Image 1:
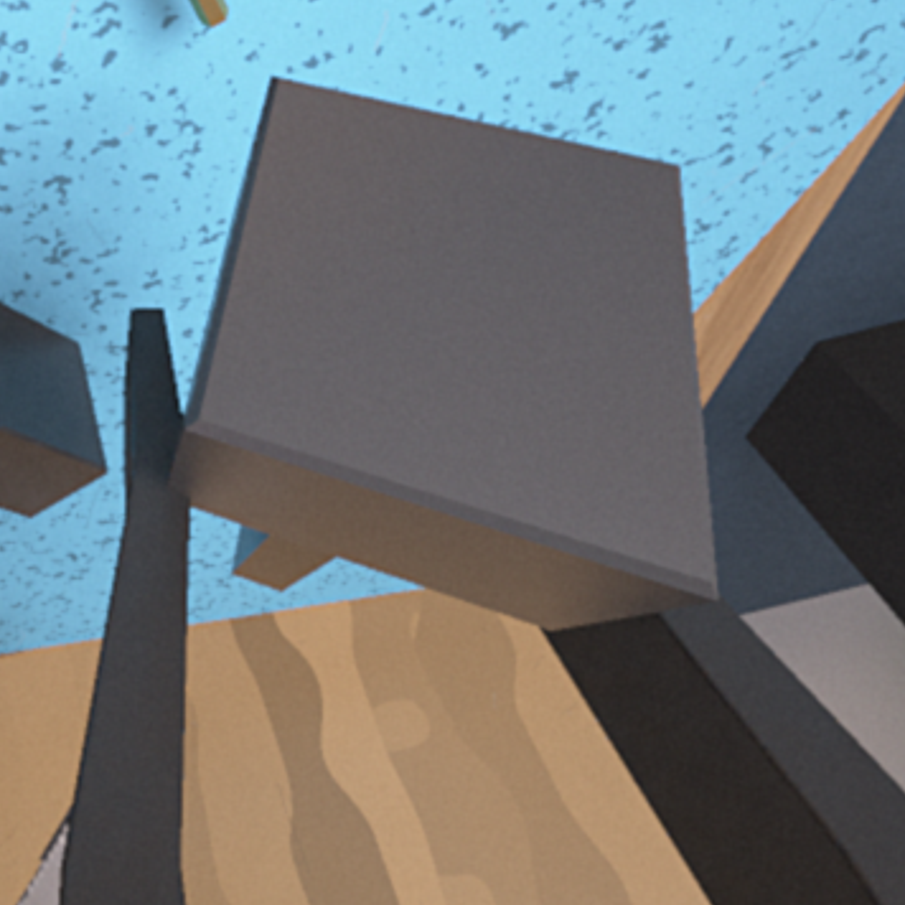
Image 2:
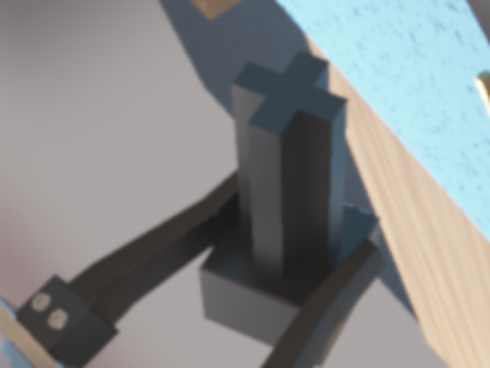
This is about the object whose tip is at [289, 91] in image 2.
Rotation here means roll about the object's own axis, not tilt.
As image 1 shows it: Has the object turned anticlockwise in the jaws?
No
